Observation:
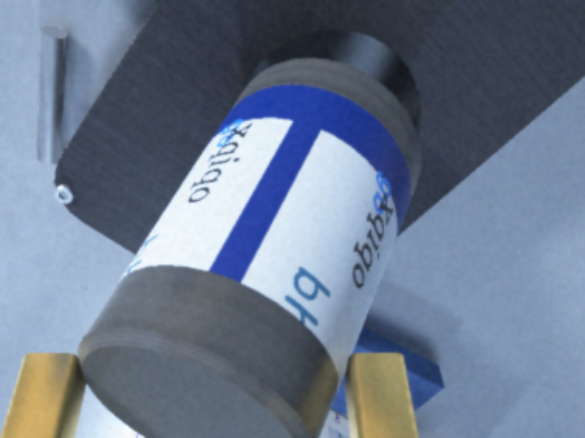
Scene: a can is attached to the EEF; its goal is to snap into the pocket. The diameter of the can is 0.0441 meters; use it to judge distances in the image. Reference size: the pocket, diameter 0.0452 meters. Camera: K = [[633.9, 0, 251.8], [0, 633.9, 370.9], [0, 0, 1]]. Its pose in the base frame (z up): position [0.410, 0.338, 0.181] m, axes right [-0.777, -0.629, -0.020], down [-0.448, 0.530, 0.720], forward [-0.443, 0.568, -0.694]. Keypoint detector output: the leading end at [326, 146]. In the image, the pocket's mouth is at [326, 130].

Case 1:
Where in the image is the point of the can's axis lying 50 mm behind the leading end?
[242, 311]
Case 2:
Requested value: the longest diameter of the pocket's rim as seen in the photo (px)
192 px
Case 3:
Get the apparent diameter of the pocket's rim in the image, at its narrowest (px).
176 px
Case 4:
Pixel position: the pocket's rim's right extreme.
[421, 112]
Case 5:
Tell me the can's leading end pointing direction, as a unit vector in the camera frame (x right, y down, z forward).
[0.38, -0.80, 0.47]
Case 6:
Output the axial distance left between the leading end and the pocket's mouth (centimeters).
1.22 cm
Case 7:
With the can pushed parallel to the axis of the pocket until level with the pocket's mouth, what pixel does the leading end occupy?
[323, 122]
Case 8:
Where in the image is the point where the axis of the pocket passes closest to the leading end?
[330, 154]
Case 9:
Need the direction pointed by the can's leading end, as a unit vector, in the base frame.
[-0.14, -0.39, -0.91]
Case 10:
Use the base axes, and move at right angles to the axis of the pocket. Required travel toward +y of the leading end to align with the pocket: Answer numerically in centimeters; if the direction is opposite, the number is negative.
0.09
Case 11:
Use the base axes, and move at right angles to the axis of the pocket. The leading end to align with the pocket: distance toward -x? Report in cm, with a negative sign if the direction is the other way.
0.20
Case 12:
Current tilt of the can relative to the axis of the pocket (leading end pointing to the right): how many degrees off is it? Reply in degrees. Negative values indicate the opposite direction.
23
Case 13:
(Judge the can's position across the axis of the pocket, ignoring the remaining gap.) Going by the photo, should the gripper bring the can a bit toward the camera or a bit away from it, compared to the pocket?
A bit away from the camera, 2.1 mm.
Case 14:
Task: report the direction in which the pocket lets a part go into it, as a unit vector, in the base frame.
[0.00, 0.00, -1.00]
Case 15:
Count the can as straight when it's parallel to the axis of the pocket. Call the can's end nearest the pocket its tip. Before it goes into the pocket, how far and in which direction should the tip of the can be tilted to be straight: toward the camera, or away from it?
8° away from the camera
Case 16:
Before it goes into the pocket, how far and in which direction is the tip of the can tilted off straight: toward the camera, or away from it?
8° toward the camera
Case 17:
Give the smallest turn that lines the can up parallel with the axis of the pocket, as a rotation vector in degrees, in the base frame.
[23, -9, 0]
